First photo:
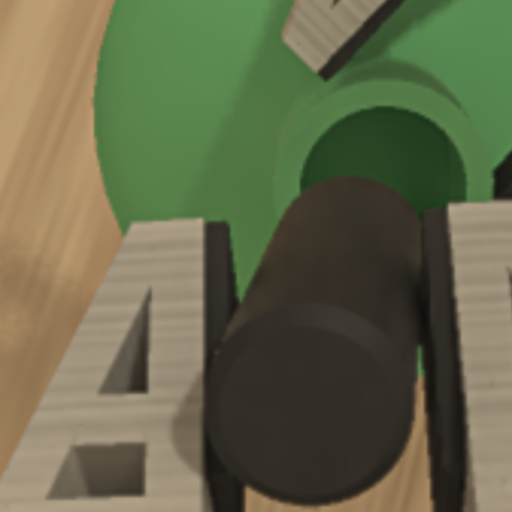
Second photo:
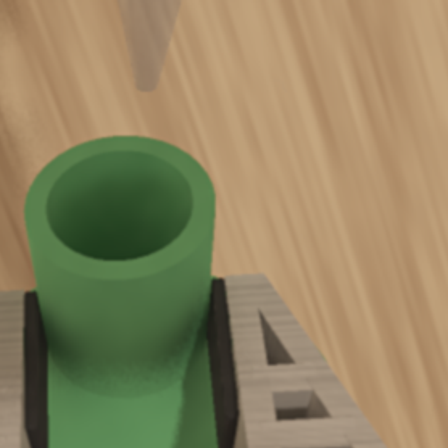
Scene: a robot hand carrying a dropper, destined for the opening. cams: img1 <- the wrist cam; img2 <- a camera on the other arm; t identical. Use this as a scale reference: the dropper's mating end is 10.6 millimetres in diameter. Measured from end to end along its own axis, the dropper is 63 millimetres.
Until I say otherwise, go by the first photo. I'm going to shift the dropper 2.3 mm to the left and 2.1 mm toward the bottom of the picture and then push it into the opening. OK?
No. That move goes the wrong way. Swing the dropper's back end 4° to the right, pivoting on its tip. Shift the dropper 2.3 mm to the right and 2.1 mm toward the bottom of the picture. Then push it straight in.
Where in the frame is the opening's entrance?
[382, 191]
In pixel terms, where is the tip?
[364, 196]
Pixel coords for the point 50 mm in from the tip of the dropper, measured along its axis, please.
[323, 348]
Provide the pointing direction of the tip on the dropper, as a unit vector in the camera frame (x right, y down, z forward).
[0.14, -0.35, 0.93]
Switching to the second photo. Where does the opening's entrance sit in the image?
[118, 203]
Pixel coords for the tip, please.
[146, 84]
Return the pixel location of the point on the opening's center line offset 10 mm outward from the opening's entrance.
[115, 131]
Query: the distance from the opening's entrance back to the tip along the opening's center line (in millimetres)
15.3 mm
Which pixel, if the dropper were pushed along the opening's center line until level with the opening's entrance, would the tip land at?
[148, 201]
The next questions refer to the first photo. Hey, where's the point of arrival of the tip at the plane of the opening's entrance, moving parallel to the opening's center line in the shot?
[359, 168]
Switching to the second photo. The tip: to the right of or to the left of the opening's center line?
right
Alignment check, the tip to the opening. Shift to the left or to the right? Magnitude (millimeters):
left, 3.1 mm
